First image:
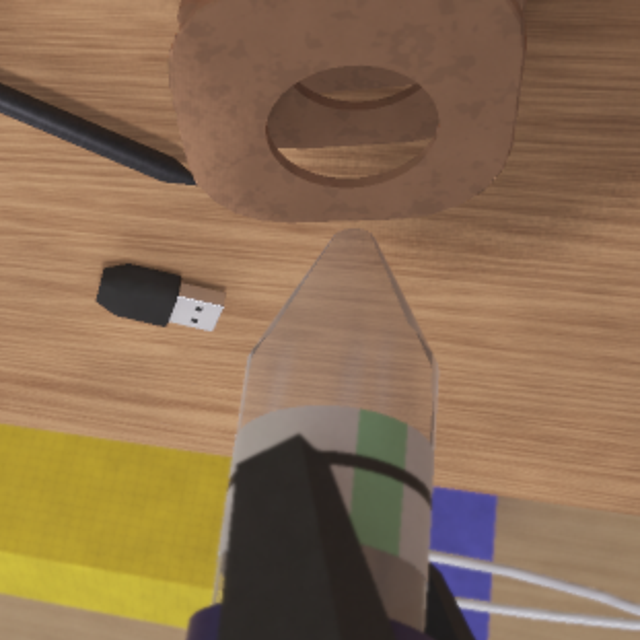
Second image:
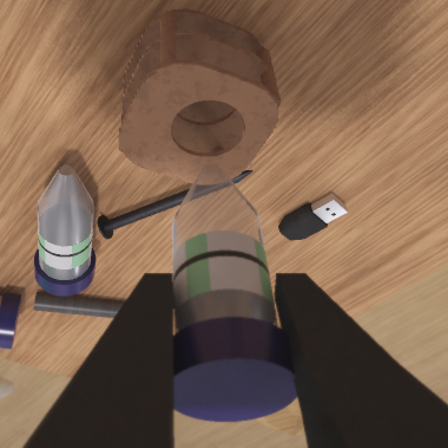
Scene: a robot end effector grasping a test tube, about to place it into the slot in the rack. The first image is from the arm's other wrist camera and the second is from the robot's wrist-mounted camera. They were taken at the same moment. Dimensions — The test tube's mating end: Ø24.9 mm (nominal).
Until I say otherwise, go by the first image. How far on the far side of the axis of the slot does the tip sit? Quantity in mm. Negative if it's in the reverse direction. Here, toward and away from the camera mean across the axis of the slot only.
-2.1
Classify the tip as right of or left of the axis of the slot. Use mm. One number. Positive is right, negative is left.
+2.7
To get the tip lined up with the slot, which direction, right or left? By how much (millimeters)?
2.7 mm left
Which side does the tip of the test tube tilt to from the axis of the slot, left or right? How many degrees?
1 degree left
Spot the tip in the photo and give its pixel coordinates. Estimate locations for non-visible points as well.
[352, 242]
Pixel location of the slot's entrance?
[349, 131]
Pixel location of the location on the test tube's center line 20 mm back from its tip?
[340, 358]
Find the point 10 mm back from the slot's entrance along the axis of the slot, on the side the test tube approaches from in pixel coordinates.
[342, 180]
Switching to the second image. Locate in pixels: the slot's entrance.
[207, 129]
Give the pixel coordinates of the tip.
[210, 170]
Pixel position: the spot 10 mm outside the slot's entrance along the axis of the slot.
[209, 149]
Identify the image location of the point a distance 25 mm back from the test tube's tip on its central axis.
[216, 232]
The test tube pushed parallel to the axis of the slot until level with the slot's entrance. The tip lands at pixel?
[207, 122]
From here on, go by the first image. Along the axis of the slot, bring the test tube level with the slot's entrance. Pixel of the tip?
[369, 121]
